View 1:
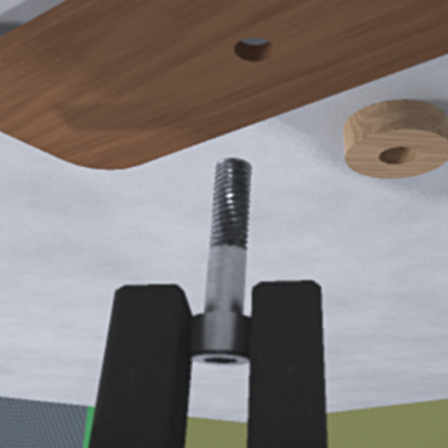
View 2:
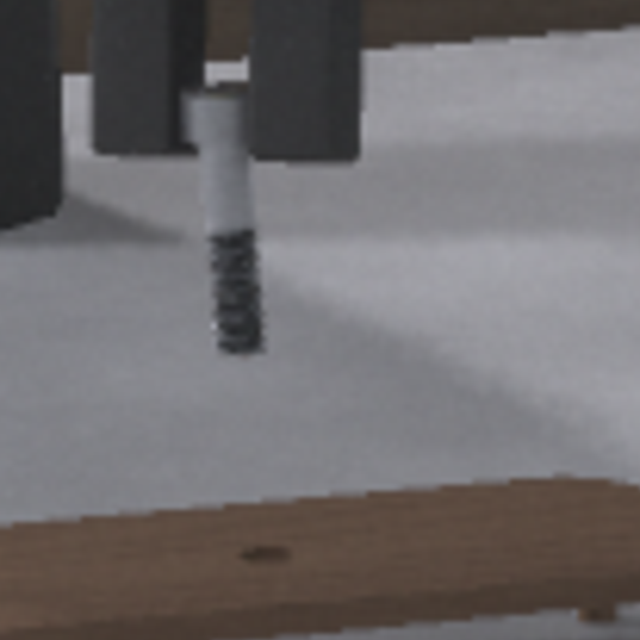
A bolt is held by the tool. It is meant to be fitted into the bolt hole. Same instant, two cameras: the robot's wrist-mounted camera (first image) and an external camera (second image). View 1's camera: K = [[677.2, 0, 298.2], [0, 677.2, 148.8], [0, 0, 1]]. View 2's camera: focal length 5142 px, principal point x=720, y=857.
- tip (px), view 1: x=233, y=165
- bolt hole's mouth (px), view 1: x=254, y=49
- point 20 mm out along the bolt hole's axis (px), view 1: x=252, y=149
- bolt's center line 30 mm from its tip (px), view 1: x=220, y=358
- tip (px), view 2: x=241, y=351
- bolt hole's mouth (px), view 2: x=269, y=555
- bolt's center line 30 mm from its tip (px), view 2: x=220, y=90
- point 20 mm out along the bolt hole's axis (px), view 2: x=262, y=385
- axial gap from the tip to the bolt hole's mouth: 23.5 mm
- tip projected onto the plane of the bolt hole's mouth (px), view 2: x=250, y=550
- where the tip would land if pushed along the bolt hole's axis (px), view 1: x=237, y=45
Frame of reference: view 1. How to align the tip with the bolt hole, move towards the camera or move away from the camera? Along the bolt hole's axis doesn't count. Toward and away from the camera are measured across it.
away
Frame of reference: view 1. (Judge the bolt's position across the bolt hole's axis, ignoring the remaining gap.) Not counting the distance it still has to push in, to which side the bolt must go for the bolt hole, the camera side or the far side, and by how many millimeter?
To the far side, 1.0 mm.
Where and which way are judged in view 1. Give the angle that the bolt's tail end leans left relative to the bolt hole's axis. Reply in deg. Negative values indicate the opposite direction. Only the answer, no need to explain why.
2
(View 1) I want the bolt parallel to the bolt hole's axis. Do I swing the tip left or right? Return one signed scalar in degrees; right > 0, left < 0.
-2
